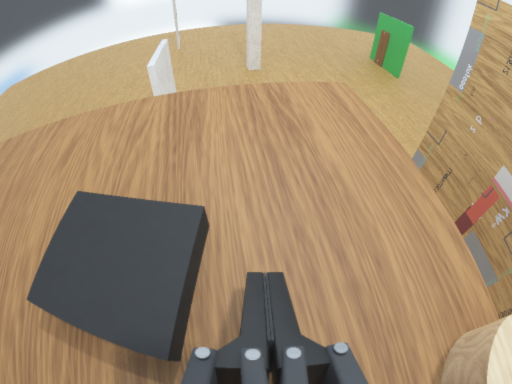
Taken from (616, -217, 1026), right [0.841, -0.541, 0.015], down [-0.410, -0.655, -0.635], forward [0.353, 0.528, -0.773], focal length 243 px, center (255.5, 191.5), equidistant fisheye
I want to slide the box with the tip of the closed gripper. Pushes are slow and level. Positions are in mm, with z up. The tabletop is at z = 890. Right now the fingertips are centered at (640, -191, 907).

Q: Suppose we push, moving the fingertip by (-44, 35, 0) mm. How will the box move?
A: It slides along with almost no turn.

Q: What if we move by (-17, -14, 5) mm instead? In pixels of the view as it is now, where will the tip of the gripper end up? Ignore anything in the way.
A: (250, 329)

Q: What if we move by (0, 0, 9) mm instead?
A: (265, 284)
